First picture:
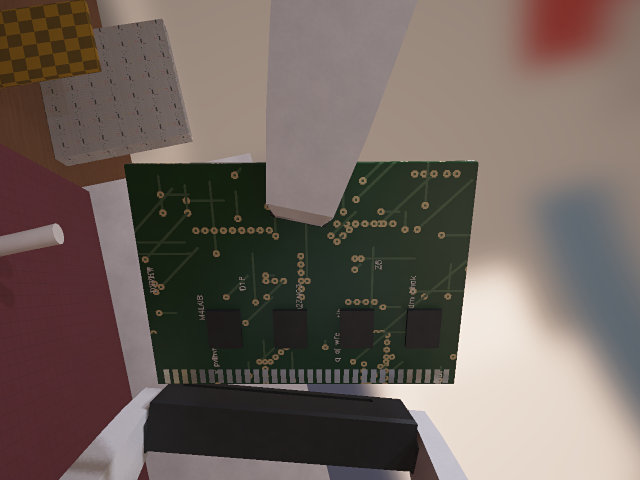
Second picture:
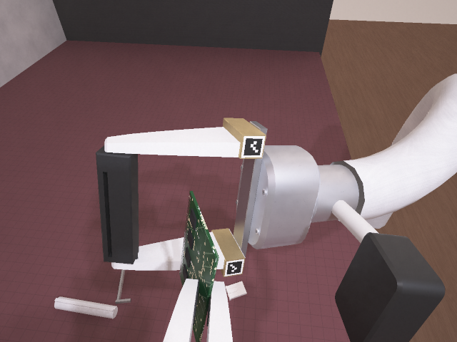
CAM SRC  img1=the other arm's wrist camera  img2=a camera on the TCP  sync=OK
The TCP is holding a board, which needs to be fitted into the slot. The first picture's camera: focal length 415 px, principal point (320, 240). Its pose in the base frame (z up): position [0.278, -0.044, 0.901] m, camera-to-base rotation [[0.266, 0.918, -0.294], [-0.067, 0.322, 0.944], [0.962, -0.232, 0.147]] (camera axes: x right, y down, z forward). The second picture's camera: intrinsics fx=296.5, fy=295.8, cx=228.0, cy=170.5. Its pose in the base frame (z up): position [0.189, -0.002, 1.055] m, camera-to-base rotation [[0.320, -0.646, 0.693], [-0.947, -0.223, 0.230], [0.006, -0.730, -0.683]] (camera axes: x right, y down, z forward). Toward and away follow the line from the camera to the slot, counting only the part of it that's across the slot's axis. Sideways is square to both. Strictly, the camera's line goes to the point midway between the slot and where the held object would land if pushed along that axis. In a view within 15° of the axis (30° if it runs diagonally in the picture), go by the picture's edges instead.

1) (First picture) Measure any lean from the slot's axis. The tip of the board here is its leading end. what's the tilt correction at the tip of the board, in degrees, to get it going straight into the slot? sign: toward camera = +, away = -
+20.3°

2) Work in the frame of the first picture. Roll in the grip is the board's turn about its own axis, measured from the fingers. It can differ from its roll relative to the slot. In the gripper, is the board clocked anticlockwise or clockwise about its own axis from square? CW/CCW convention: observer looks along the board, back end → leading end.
clockwise

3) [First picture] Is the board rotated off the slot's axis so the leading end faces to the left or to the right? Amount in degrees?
right, 6.6°

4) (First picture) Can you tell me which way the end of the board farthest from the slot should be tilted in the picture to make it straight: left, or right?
Right

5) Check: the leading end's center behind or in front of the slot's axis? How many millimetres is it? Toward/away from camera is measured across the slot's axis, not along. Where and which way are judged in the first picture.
in front, 55 mm

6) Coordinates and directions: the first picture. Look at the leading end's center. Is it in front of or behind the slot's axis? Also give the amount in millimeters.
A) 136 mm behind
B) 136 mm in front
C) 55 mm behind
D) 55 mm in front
D

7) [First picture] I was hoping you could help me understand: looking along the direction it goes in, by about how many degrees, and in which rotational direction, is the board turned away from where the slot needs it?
2.2° clockwise

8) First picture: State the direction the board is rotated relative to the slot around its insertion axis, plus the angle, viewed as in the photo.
clockwise, 2.2°

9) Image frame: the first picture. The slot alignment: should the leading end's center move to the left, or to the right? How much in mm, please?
left, 7 mm

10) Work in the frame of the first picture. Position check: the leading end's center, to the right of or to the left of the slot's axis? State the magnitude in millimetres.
right, 7 mm
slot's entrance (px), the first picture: (278, 392)
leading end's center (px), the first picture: (305, 382)
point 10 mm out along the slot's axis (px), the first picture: (281, 364)
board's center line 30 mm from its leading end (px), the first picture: (302, 258)
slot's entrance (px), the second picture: (107, 217)
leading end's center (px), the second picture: (185, 235)
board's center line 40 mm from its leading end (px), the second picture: (202, 291)
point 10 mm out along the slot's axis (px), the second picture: (101, 226)
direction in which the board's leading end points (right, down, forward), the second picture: [-0.32, -0.52, 0.79]
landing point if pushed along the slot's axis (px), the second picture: (189, 216)
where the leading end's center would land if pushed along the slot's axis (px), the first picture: (296, 477)

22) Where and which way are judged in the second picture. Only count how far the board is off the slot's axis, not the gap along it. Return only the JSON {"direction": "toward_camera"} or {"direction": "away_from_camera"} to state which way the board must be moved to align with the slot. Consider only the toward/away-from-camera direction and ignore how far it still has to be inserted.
{"direction": "away_from_camera"}

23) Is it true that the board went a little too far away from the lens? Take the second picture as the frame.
No
